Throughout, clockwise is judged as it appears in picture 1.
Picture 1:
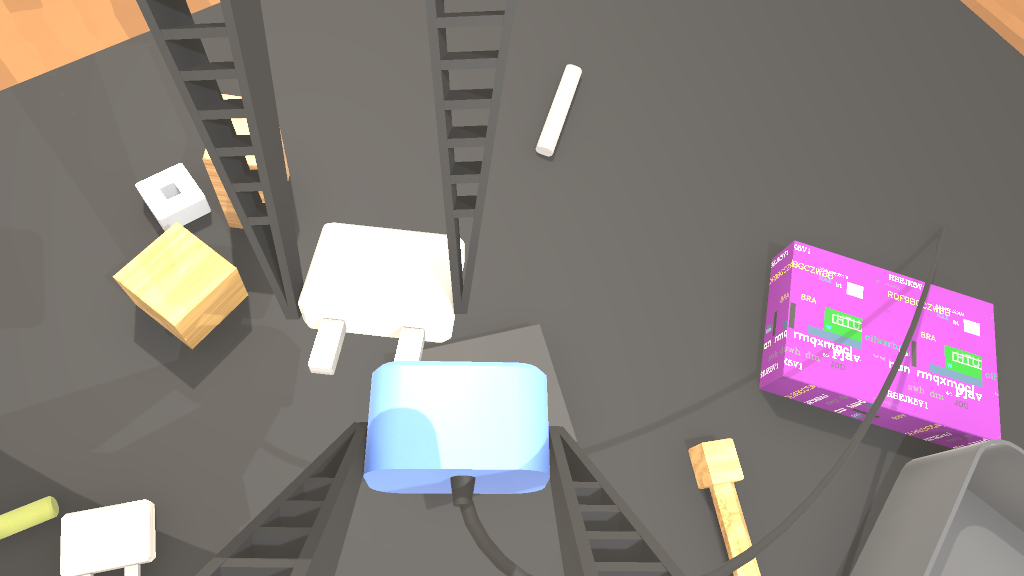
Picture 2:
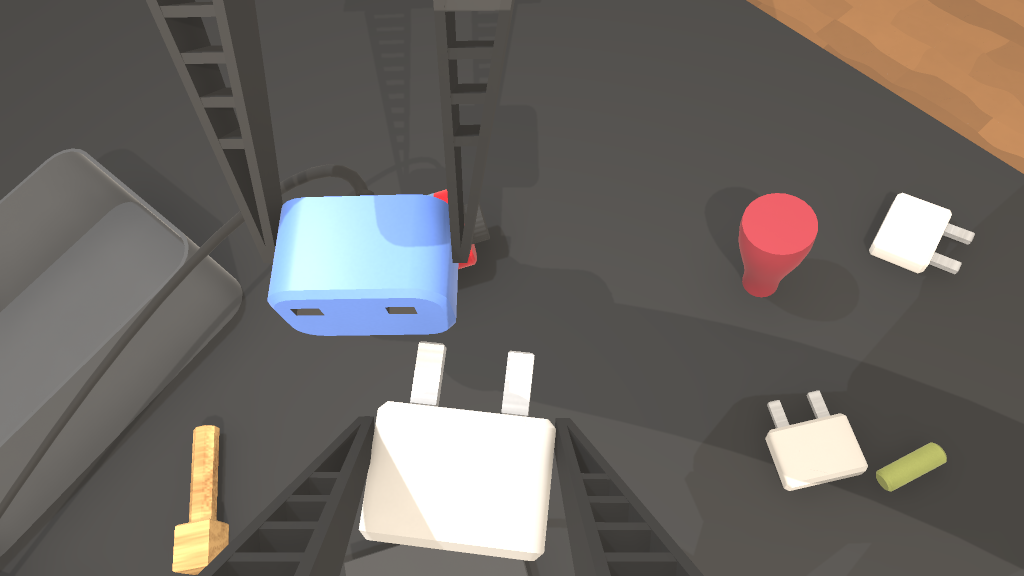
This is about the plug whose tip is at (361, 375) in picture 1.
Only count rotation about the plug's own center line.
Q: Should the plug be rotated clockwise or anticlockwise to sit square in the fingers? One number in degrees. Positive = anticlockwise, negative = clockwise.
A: 5
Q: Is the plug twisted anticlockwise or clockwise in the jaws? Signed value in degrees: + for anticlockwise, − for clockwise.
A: -5
